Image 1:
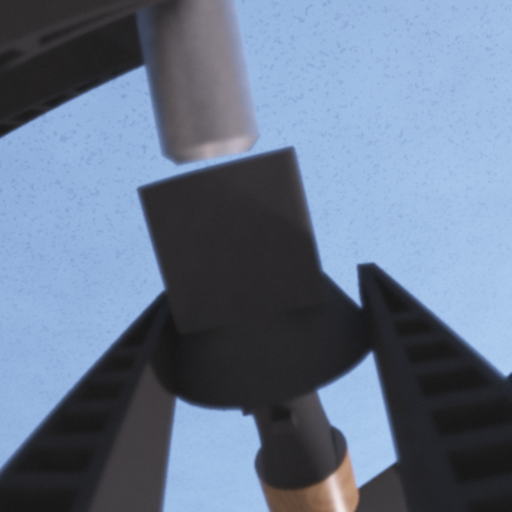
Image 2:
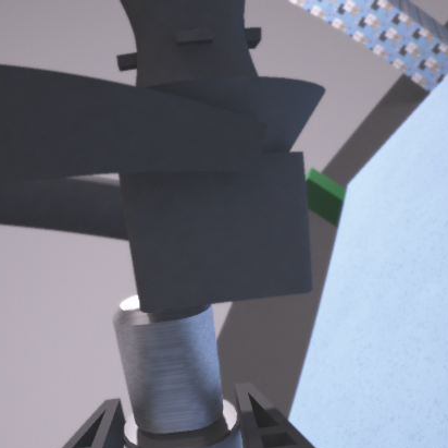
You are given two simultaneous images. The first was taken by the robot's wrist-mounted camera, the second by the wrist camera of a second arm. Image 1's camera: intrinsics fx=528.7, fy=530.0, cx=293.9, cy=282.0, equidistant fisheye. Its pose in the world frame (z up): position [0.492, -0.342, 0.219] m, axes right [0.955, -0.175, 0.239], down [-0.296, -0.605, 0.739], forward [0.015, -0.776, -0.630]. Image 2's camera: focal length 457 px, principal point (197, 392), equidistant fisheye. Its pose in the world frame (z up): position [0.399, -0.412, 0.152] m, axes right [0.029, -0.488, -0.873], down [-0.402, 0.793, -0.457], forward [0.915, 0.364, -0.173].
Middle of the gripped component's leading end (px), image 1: (224, 162)
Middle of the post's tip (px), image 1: (214, 157)
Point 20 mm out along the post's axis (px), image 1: (239, 280)
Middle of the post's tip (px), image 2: (160, 299)
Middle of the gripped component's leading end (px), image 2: (220, 285)
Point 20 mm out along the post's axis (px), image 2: (144, 199)
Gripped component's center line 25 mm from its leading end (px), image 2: (205, 158)
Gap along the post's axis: 1.2 mm
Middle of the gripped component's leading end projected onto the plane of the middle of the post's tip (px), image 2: (221, 291)
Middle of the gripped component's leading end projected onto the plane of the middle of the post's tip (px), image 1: (223, 156)

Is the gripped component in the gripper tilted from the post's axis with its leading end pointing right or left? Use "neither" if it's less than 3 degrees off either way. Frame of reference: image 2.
neither

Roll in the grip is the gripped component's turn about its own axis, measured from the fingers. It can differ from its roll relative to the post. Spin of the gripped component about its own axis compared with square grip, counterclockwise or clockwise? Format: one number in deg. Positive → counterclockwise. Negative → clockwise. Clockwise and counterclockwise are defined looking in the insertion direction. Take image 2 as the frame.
0

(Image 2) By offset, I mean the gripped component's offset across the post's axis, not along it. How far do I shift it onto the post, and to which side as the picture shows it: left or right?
12.2 mm to the left

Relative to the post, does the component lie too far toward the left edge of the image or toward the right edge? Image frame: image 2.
It lies too far toward the right edge.

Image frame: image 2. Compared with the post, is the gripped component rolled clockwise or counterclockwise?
Counterclockwise

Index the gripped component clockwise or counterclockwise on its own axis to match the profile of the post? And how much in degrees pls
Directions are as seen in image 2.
2 degrees clockwise

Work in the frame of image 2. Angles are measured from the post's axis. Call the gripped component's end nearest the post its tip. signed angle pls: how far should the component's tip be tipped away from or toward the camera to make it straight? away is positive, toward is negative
+3°

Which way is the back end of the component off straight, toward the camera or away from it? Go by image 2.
Away from the camera, by 3°.

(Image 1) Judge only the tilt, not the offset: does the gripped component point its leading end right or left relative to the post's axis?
Left

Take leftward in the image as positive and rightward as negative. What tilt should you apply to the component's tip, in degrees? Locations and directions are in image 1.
-3°
